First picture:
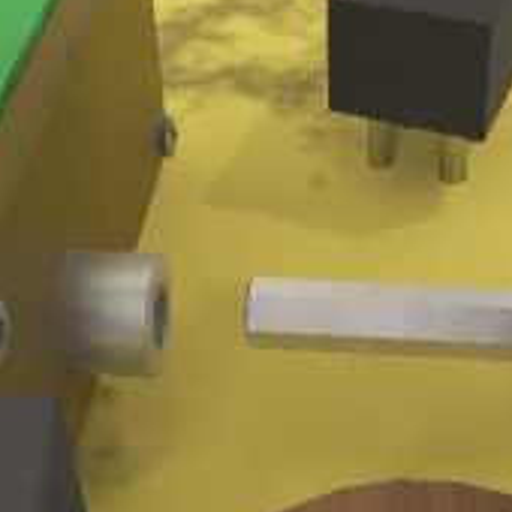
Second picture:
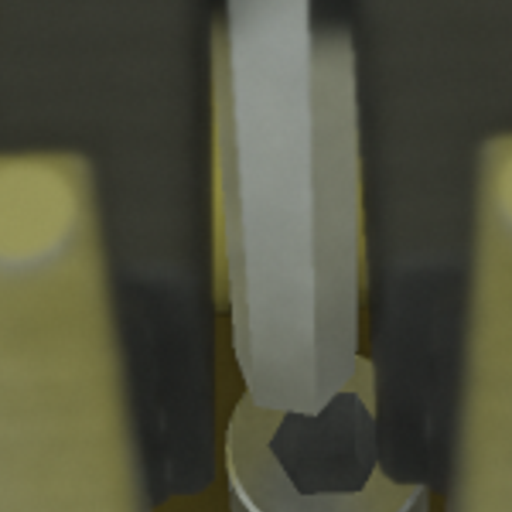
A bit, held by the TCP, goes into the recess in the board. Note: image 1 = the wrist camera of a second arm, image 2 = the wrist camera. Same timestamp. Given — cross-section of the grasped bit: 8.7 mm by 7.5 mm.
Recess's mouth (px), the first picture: (160, 315)
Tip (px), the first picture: (248, 312)
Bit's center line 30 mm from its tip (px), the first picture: (493, 324)
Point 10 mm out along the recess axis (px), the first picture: (241, 319)
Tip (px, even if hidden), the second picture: (295, 365)
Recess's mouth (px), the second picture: (328, 442)
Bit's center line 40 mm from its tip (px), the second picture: (283, 30)
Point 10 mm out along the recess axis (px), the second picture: (327, 378)
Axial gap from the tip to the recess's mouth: 10.4 mm
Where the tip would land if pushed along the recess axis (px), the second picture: (297, 433)
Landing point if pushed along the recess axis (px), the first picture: (164, 308)

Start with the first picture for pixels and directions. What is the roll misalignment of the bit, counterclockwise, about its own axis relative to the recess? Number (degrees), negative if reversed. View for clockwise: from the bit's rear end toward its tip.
-12.1

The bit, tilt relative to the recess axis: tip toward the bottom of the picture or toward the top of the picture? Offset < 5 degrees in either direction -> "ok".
ok

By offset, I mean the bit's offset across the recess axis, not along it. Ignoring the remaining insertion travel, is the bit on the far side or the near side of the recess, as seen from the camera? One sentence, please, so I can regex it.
It is on the far side.

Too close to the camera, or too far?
Too far.
